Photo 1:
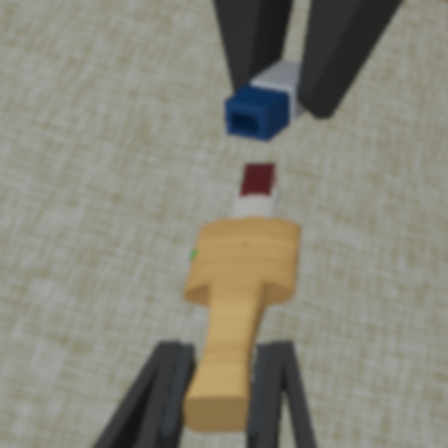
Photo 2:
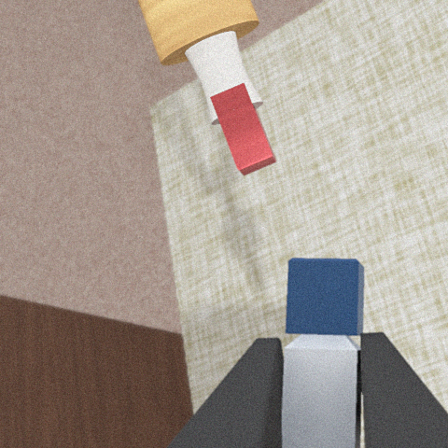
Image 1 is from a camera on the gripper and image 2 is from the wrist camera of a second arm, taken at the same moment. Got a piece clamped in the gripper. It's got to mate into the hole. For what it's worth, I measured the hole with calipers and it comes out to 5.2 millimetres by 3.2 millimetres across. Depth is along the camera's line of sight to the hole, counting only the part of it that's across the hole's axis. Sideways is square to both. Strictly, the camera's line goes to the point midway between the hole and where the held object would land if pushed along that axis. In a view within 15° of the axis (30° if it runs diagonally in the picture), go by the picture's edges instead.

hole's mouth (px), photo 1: (244, 122)
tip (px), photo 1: (261, 170)
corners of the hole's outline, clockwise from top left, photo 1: (230, 111), (257, 116), (258, 133), (231, 128)
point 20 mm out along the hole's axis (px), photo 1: (182, 169)
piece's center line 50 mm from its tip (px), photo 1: (227, 360)
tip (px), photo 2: (257, 166)
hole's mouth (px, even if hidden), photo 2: (327, 260)
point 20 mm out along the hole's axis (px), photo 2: (332, 104)
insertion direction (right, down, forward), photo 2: [-0.03, 0.99, -0.16]
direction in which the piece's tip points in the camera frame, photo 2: [0.37, 0.90, -0.23]
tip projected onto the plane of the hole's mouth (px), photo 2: (253, 261)
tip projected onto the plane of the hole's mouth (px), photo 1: (296, 141)
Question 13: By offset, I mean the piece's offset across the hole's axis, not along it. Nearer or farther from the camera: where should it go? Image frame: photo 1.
farther
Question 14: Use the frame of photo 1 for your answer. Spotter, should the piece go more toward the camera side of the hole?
No
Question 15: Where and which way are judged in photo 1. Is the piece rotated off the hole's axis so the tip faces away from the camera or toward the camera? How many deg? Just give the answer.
away, 17°
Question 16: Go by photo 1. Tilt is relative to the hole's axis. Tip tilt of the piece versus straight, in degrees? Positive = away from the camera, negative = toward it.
+17°
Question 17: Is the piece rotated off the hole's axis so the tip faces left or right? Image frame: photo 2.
right
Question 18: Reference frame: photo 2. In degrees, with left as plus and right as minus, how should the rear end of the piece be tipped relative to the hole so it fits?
-23°
